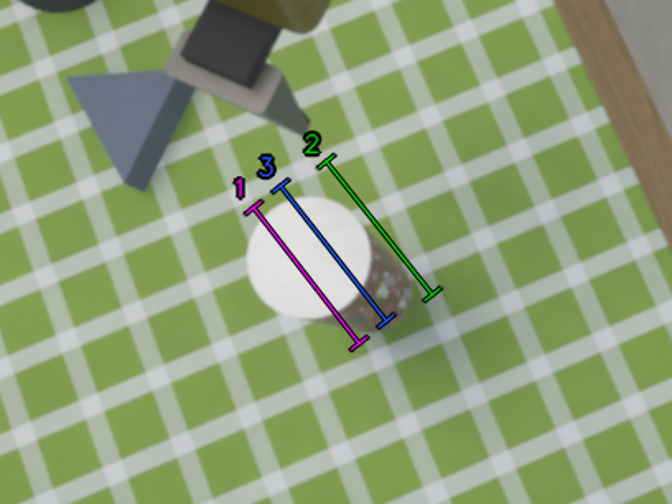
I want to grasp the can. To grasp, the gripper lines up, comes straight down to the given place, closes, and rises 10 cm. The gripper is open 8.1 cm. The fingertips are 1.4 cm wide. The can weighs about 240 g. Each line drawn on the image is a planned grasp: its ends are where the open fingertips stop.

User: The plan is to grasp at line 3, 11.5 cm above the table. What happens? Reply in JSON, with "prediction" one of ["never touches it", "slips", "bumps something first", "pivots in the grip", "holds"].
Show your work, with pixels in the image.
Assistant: Open fingertips: (280, 186) and (386, 320)
Way in: clear.
The fingers overlap it by 1.9 cm from their tips.
Width at the pads: 5.2 cm
Once gripped, the pads press on it head-on.
Weight: about 240 g
Center of mass: (345, 277), 0.8 cm horizontally from the middle of where it's gripped
The pads can hold that.
Answer: {"prediction": "holds"}
